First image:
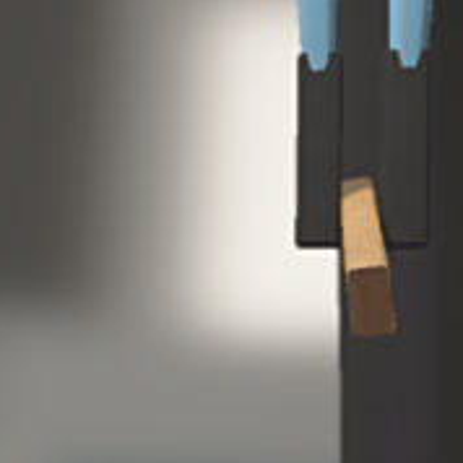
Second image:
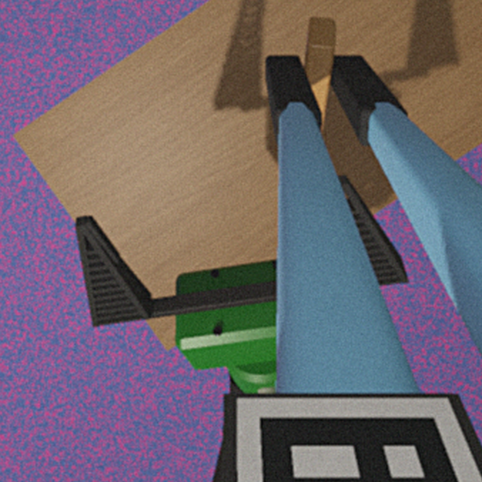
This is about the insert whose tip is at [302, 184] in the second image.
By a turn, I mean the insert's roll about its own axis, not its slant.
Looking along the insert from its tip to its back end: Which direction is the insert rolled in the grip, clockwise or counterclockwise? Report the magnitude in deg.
8 degrees counterclockwise

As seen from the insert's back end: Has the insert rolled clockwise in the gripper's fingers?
Yes

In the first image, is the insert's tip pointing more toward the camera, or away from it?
Toward

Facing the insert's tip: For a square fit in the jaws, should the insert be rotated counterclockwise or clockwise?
Clockwise
